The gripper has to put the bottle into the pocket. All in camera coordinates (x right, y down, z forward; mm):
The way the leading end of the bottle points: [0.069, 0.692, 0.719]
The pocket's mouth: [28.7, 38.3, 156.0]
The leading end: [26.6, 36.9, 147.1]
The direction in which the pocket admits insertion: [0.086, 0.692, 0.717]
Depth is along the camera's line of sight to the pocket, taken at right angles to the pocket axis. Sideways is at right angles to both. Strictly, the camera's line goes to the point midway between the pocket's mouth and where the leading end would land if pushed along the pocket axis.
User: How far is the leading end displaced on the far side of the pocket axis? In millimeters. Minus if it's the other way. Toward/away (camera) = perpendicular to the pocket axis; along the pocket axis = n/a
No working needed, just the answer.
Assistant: -5.3
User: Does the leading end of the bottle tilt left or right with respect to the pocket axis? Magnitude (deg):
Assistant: 1° left
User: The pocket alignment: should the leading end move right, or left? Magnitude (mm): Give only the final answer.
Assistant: 0.4 mm right
